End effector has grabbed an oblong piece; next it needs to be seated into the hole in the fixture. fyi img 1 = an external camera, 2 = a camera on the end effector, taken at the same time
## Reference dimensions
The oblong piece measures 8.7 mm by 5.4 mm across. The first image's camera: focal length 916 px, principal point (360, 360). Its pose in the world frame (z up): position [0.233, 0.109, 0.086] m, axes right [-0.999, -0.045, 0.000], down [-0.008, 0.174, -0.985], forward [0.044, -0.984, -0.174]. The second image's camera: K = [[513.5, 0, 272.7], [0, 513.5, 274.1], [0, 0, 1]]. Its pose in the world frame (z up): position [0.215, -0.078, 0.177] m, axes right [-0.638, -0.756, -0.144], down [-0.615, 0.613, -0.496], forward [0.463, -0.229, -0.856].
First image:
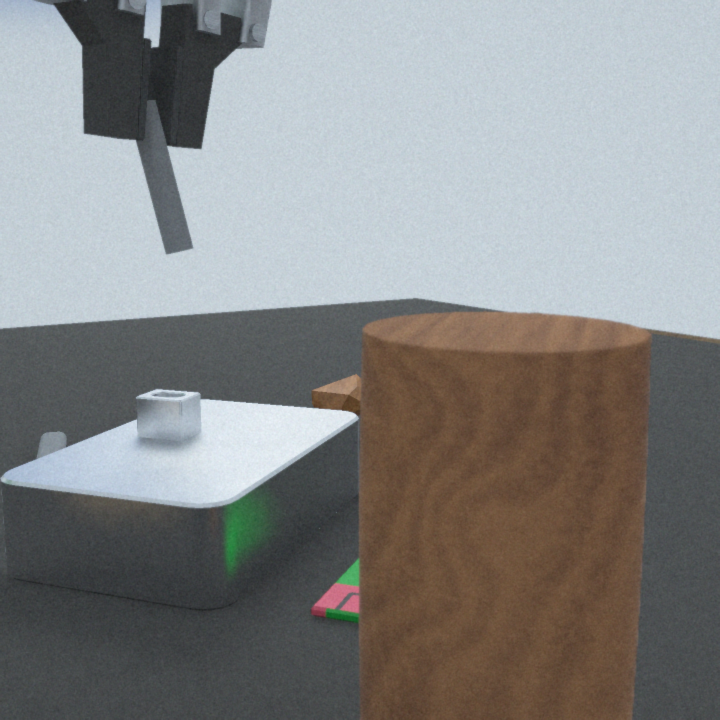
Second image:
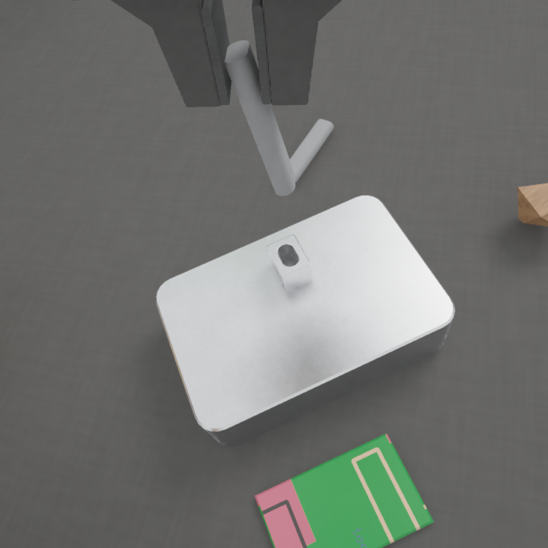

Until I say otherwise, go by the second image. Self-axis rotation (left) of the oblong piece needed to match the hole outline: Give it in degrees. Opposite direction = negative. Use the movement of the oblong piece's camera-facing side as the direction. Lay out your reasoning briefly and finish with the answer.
Across its lower end, its midline runs from (275, 186) to (295, 182)
Matched to the hole, that would run from (276, 189) to (294, 180)
So it's rolled about 25° left
Final answer: -25
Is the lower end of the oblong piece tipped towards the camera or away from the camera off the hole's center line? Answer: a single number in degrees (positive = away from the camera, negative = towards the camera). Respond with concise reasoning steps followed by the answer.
Lower end at (285, 184)
30 mm back along its center line: (248, 83)
If it were straight, that would be at (268, 94)
The difference has a component of 17.0 px away from the camera
At about 3.09 px/mm, that's 17.0 / 3.09 = 5.5 mm
Its back end leans asin(5.5 / 30) = 11° that way, so its lower end points towards the camera
Final answer: -11
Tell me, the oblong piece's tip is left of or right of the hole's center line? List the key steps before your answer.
Lower end at (285, 184), hole at (288, 254)
Gap along the axis ≈ 37.4 mm
Pushed straight in, it lands at (299, 258)
Its miss has a component of 10.6 px right
Scale that way ≈ 3.05 px/mm
Offset = 10.6 / 3.05 = 3.5 mm
Final answer: Right
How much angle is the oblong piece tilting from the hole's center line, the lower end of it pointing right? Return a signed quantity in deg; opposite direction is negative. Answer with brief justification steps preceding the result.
Lower end at (285, 184)
30 mm back along its center line: (248, 83)
If it were straight, that would be at (268, 94)
The difference has a component of 17.4 px left
At about 4.6 px/mm, that's 17.4 / 4.6 = 3.8 mm
Its back end leans asin(3.8 / 30) = 7° that way, so its lower end points right
Final answer: 7
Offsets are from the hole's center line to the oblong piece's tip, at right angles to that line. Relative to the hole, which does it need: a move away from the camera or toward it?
away
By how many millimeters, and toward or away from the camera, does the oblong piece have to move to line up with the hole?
2.5 mm away from the camera.
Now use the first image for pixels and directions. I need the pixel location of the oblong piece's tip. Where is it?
(179, 251)
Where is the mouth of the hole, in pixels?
(168, 394)
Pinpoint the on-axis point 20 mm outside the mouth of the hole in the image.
(165, 319)
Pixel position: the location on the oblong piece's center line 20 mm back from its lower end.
(159, 174)
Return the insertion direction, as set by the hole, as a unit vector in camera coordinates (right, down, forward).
[0.00, 0.98, 0.17]
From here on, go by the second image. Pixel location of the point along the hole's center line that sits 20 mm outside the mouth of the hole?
(279, 218)
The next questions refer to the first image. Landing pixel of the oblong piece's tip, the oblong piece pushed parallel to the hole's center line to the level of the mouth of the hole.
(184, 393)
